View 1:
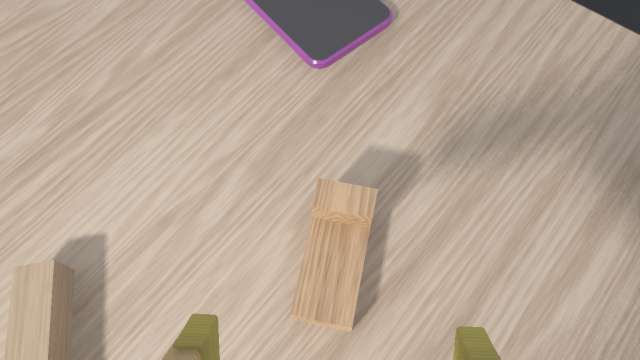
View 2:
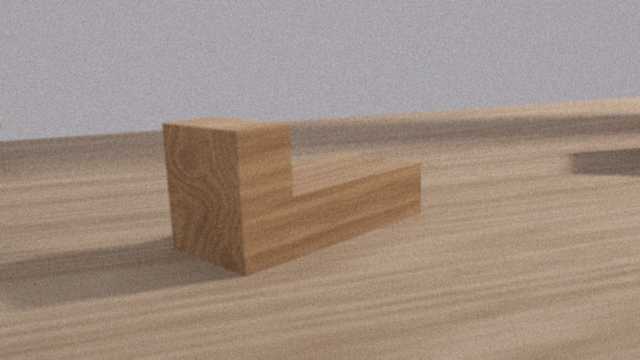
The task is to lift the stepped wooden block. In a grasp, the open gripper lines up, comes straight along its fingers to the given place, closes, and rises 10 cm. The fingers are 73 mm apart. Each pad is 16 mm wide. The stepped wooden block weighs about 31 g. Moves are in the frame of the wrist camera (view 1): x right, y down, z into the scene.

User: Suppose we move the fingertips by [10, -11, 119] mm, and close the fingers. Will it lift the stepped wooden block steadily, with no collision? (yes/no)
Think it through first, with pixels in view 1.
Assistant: Open fingertips: [281, 249] and [409, 254]
Their height above the table: 11 mm
Way in: clear.
The fingers overlap it by 15 mm from their tips.
Width at the pads: 35 mm
Once gripped, the pads press on it head-on.
Weight: about 31 g
Center of mass: [336, 248]
The pads can hold that.
Answer: yes
